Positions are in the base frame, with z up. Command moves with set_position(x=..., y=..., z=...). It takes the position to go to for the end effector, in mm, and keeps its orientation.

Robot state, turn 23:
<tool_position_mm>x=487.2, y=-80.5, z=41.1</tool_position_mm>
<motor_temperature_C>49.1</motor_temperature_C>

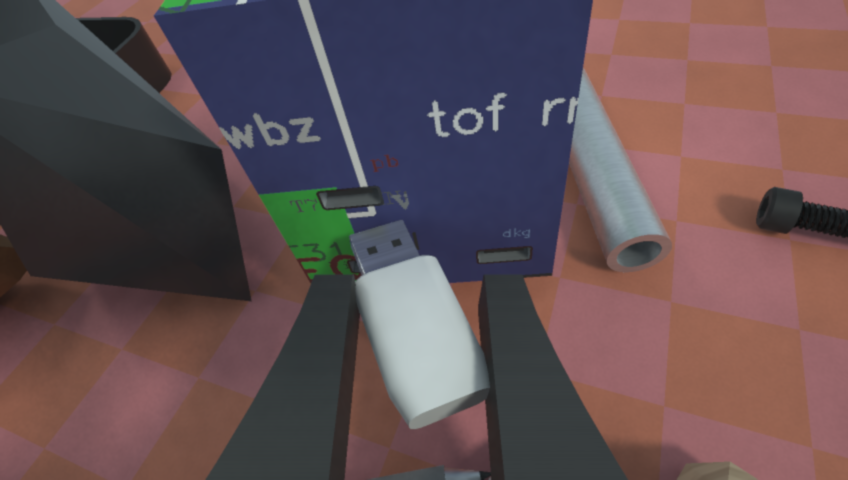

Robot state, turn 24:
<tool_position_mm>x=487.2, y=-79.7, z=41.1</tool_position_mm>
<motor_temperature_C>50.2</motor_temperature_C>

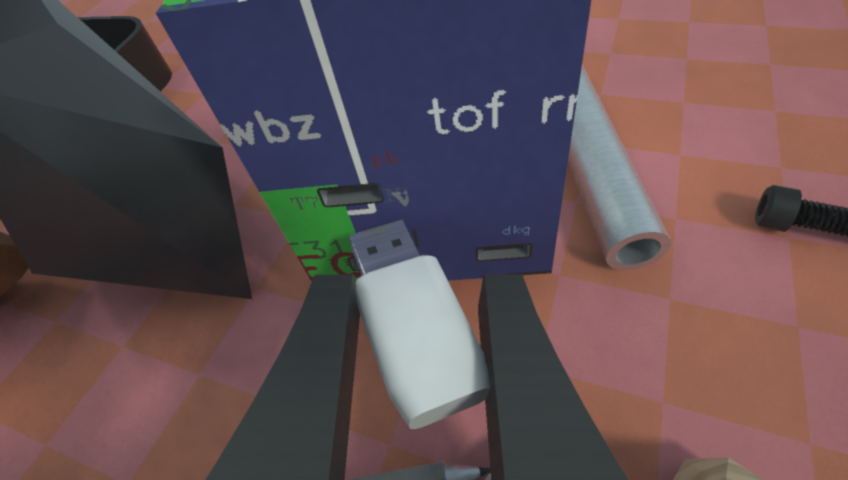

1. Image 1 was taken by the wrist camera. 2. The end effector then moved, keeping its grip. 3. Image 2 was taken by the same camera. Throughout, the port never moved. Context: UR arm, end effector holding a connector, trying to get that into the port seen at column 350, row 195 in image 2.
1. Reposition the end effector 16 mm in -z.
set_position(x=487.2, y=-79.7, z=25.1)
